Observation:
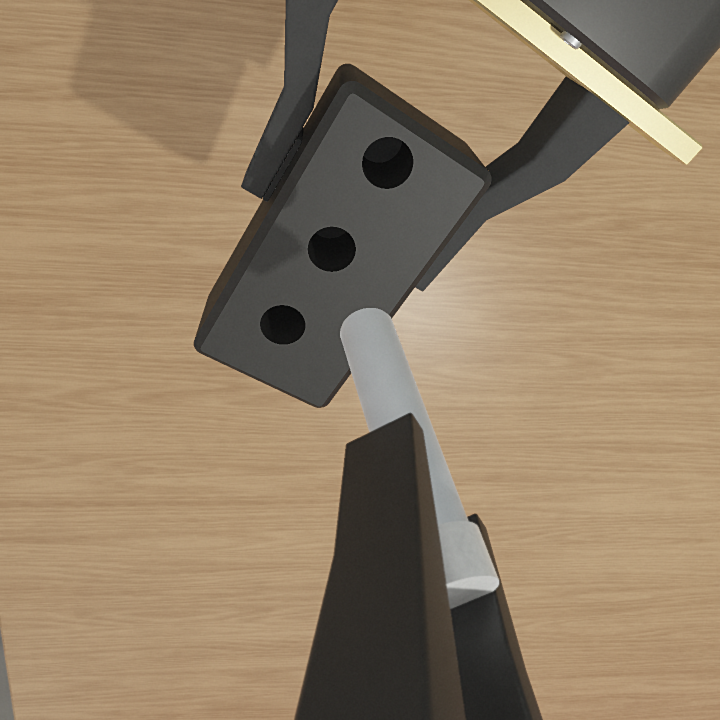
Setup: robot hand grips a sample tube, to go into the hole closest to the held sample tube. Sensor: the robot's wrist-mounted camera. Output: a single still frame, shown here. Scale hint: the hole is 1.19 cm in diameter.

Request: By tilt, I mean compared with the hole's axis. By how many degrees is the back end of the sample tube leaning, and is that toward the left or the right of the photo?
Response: 9.6°, toward the right.
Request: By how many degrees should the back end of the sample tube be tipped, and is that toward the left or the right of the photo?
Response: 9.6°, toward the left.
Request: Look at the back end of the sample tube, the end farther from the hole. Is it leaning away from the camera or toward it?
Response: Away
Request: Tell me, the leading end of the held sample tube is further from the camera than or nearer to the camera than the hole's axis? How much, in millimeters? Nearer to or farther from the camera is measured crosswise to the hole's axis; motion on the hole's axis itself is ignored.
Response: nearer, 3.0 mm
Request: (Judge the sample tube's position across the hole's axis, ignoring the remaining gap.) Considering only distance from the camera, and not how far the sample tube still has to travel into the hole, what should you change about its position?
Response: Move it farther from the camera
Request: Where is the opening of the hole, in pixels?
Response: (331, 249)
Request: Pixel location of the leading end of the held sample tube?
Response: (365, 325)
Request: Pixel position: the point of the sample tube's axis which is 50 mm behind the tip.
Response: (454, 585)
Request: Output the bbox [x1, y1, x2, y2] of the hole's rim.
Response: [307, 226, 355, 271]
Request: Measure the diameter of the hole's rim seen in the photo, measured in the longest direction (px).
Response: 48 px
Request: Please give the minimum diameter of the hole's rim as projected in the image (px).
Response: 45 px
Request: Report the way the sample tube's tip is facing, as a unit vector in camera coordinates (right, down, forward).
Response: [-0.24, -0.75, 0.61]
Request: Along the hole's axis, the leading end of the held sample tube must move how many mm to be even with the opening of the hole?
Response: 44.7 mm
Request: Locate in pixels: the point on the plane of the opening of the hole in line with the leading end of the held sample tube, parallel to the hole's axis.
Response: (353, 236)
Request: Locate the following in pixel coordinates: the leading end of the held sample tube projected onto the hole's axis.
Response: (336, 341)
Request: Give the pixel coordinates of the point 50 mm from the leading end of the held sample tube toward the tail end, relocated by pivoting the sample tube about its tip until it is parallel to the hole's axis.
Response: (391, 528)
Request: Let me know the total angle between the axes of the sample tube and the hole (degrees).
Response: 21.2°
